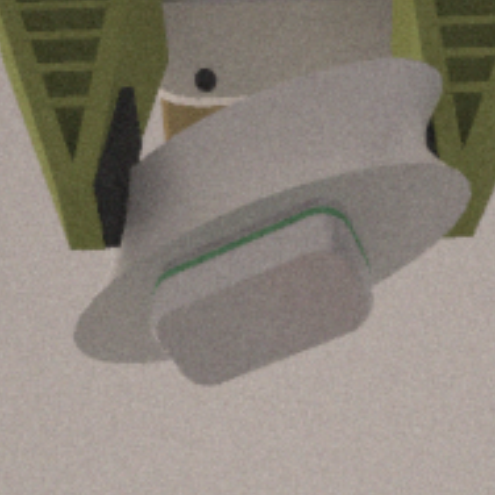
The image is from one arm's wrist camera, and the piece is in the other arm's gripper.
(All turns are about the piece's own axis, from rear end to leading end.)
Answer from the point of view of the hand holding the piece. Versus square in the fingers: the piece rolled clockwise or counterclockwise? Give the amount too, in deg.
Clockwise, 23.1°
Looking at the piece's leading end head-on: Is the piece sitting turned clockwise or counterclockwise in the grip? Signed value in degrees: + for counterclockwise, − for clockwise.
23.1
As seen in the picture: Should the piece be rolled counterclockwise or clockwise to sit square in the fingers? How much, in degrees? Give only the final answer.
Clockwise, 23.1°
